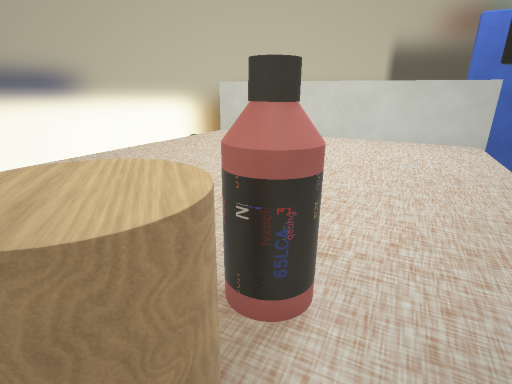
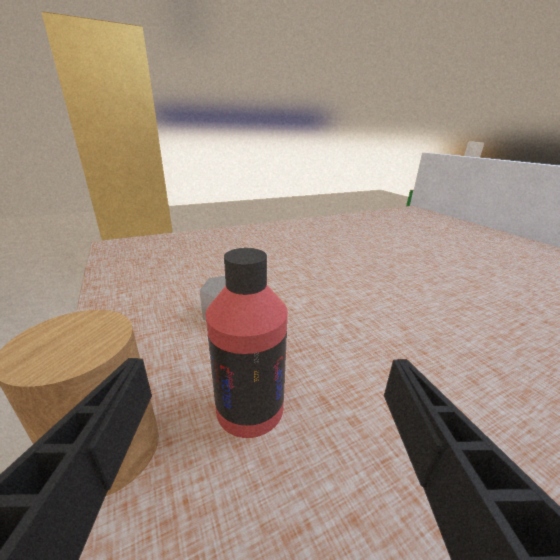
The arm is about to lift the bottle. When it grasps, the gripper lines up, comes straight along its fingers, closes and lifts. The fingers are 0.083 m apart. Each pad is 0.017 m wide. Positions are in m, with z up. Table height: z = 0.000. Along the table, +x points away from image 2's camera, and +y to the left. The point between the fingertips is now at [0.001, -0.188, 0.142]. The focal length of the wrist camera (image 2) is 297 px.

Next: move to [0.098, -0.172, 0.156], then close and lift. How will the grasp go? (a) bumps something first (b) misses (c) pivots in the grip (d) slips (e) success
b

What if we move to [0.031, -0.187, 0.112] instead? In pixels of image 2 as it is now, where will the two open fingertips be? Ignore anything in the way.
[182, 375] and [354, 376]

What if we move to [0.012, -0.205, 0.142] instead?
[204, 356] and [421, 356]
